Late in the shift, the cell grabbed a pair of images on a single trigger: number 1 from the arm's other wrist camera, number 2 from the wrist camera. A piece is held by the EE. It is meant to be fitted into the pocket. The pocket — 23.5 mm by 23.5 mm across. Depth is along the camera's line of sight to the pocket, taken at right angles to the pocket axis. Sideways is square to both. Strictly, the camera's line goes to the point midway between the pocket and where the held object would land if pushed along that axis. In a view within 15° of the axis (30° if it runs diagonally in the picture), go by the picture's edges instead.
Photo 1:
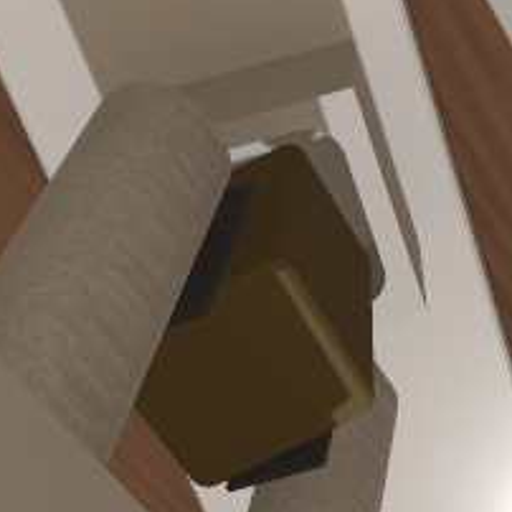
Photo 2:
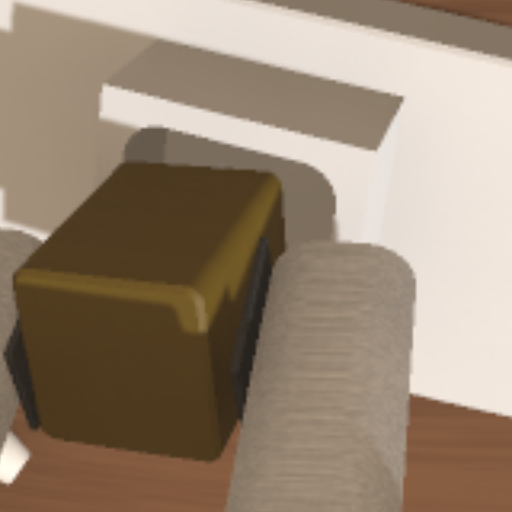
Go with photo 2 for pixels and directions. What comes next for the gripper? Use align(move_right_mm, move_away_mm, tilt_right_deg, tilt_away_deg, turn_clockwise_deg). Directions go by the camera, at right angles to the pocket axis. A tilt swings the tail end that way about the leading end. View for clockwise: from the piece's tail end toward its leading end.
align(1.3, 0.0, 0, 0, 11)
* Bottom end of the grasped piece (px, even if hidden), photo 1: (262, 240)
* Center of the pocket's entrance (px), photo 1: (261, 243)
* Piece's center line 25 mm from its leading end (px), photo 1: (240, 379)
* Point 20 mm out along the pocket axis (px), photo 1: (245, 348)
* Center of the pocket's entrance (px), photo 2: (219, 244)
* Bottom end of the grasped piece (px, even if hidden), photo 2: (205, 243)
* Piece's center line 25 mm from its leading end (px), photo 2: (115, 369)
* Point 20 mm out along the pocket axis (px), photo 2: (153, 340)
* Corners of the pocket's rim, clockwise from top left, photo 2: (126, 117), (342, 171), (311, 362), (112, 307)
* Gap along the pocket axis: 2 mm
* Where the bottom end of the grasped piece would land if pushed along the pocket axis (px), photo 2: (209, 236)
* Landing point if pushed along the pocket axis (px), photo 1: (263, 232)
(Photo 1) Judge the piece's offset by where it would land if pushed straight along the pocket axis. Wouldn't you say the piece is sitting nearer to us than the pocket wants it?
Yes
